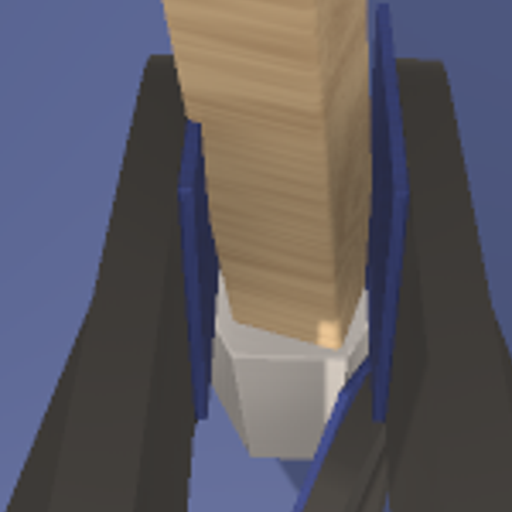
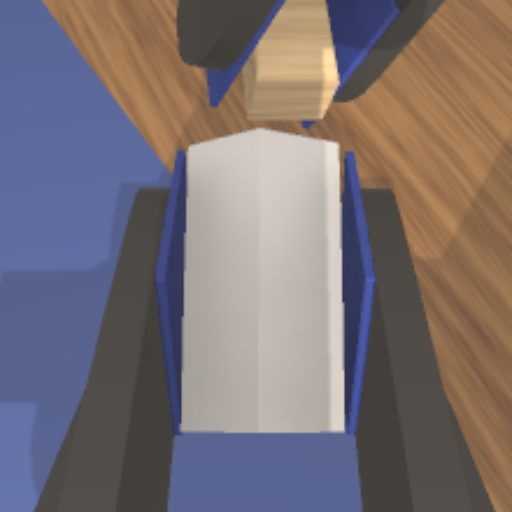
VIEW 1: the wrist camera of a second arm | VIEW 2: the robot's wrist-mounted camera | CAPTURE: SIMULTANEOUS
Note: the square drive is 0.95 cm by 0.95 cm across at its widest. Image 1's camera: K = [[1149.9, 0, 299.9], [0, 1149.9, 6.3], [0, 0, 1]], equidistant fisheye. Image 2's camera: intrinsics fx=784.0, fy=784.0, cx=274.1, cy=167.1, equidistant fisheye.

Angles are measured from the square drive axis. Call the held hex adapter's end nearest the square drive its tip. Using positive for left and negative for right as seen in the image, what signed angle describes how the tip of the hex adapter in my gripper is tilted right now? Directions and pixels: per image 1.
-2°

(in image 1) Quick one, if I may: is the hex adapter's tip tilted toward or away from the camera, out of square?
Toward

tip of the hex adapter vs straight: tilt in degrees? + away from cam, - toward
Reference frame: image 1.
-7°

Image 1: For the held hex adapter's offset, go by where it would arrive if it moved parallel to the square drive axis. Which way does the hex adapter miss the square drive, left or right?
left

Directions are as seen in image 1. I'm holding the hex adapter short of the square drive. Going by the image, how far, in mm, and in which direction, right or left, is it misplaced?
1 mm, left

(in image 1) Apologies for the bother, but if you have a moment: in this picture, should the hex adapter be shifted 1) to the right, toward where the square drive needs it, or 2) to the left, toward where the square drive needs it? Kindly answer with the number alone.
1

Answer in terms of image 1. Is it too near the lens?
No
